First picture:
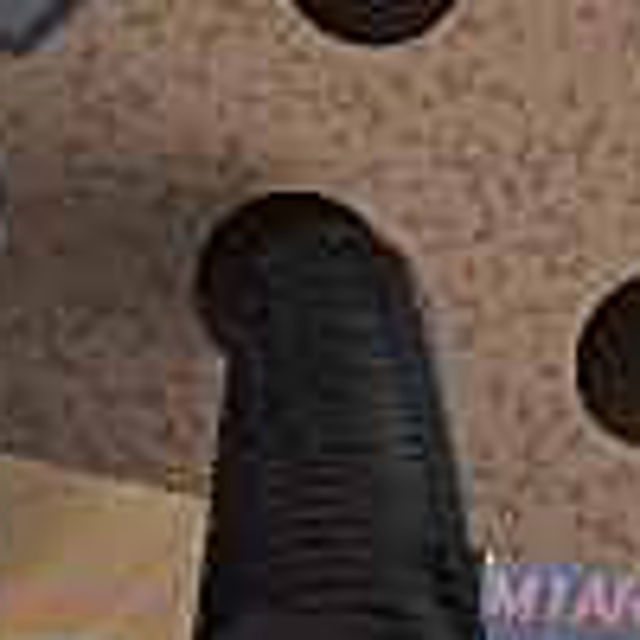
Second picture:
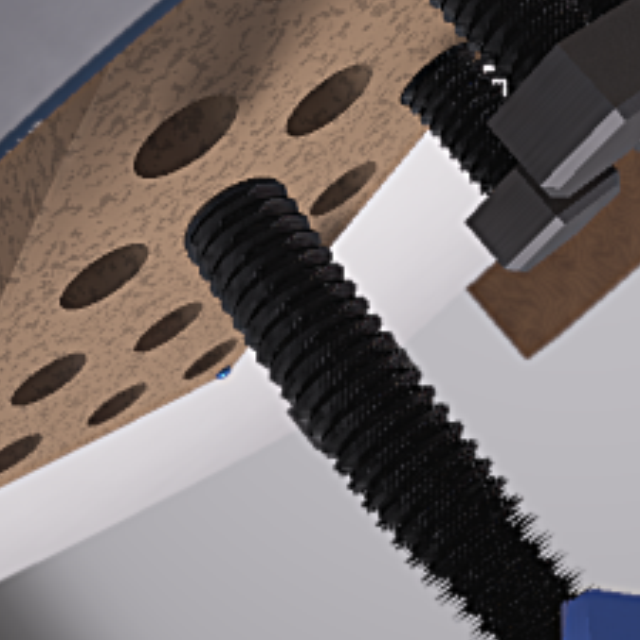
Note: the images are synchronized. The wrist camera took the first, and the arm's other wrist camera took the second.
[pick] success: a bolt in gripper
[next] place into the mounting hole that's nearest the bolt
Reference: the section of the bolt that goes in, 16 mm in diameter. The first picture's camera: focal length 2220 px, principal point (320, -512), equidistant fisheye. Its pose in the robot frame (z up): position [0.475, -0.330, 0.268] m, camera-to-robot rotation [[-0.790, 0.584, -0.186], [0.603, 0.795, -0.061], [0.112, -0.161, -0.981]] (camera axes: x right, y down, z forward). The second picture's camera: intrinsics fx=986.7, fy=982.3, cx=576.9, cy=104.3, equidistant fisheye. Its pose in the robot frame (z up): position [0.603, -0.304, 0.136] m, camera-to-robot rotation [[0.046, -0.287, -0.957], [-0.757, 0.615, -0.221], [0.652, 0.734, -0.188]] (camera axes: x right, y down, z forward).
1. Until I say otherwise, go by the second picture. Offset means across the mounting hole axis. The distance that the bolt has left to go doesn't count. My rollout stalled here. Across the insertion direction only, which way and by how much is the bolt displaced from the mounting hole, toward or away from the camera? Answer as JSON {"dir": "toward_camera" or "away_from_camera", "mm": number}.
{"dir": "away_from_camera", "mm": 2}

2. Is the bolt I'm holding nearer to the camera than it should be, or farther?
It's farther than it should be.

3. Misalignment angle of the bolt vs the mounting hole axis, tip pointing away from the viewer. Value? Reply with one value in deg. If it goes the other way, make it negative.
9
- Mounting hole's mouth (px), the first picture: (292, 286)
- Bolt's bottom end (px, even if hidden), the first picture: (333, 315)
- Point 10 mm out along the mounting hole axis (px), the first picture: (305, 311)
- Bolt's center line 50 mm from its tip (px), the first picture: (338, 581)
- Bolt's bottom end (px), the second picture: (232, 215)
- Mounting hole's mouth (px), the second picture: (186, 137)
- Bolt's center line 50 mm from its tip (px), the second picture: (467, 534)
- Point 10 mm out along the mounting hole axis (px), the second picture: (228, 195)
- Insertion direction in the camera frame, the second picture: [-0.65, -0.73, 0.19]
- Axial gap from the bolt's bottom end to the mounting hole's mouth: 12 mm
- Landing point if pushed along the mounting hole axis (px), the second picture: (183, 146)
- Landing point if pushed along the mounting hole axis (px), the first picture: (316, 286)
